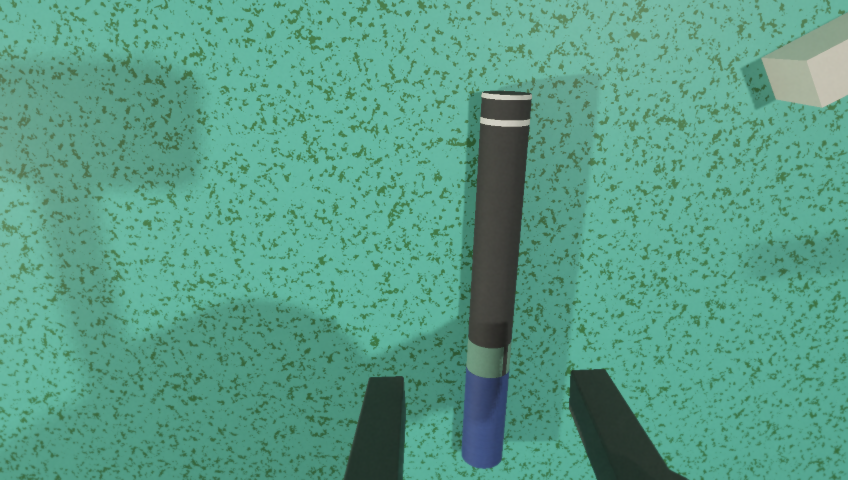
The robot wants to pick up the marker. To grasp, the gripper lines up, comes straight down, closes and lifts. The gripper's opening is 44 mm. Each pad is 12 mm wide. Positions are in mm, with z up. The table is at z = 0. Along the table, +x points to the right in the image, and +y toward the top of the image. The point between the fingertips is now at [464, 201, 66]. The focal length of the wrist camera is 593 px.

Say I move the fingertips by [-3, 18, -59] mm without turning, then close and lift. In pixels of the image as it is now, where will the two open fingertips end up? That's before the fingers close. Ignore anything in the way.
[400, 256] and [525, 251]

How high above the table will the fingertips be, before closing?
7 mm

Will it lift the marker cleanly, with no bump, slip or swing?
Yes

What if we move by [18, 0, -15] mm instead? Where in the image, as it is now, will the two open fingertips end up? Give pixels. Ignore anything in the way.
[469, 366] and [621, 361]
